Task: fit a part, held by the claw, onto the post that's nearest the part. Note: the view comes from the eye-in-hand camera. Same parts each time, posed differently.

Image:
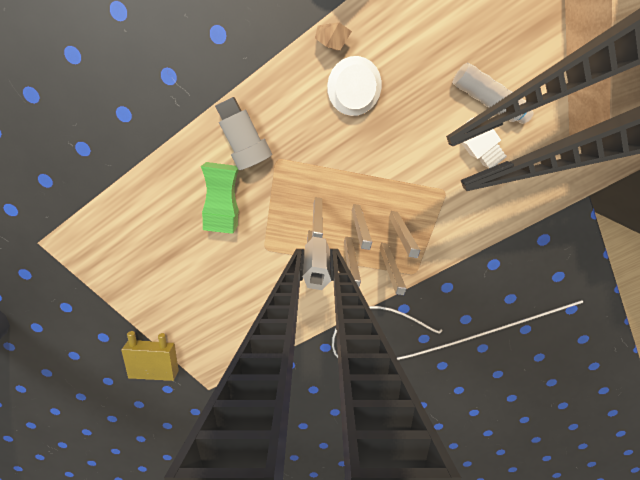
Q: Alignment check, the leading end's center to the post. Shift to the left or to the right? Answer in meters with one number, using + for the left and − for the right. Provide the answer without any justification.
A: 0.0001
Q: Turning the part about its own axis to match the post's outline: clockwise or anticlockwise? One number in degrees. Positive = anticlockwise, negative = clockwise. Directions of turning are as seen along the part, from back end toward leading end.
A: 0

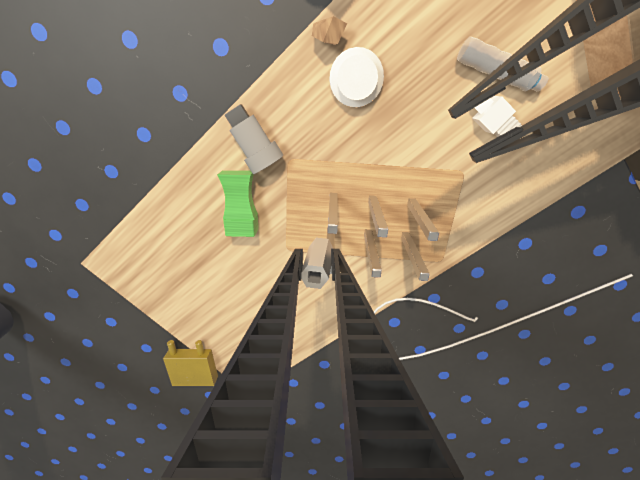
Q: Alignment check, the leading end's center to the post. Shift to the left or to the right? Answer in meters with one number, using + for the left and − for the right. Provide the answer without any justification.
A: -0.0061
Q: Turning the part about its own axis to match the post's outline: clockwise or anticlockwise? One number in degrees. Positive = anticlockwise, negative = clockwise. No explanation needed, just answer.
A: 1

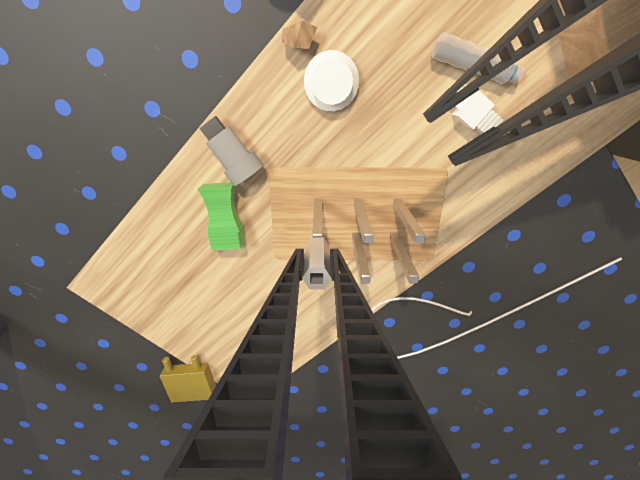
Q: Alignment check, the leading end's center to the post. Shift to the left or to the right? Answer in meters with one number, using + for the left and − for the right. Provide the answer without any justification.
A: 0.0000
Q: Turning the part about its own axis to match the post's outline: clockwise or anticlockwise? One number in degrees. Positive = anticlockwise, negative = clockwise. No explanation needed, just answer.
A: 0
